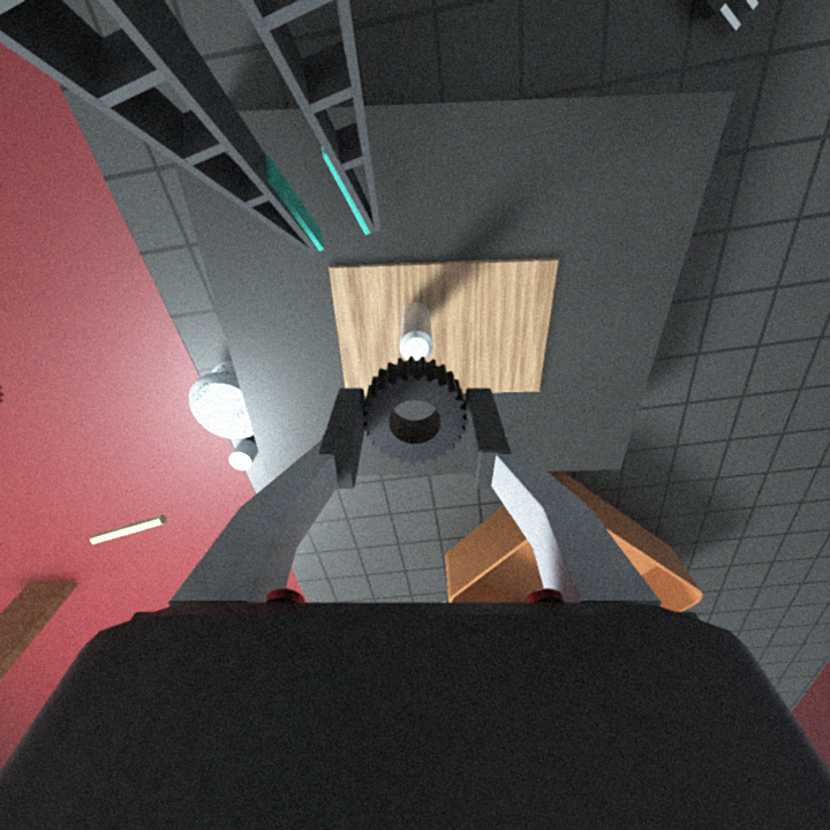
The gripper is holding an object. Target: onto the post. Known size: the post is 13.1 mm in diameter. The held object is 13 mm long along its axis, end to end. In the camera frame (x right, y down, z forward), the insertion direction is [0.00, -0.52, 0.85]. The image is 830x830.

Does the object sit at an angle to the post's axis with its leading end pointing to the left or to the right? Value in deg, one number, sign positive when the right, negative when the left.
-0.4

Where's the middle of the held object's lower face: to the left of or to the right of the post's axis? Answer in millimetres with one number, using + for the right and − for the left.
-0.7

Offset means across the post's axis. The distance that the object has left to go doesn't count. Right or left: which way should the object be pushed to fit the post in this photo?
It should be pushed to the right.

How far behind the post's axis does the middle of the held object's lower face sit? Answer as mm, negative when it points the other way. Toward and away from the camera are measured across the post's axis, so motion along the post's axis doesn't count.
2.3

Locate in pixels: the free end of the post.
(416, 348)

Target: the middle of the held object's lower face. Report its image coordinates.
(414, 400)

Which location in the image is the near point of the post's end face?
(416, 337)

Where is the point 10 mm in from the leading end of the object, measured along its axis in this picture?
(414, 417)

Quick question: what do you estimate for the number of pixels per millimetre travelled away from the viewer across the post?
2.4

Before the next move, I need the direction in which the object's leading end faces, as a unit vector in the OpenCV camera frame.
[-0.01, -0.53, 0.85]

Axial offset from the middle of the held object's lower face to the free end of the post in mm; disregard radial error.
36.7 mm

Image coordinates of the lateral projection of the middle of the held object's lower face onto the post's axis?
(417, 393)

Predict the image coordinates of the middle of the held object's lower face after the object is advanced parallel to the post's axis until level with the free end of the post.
(414, 354)
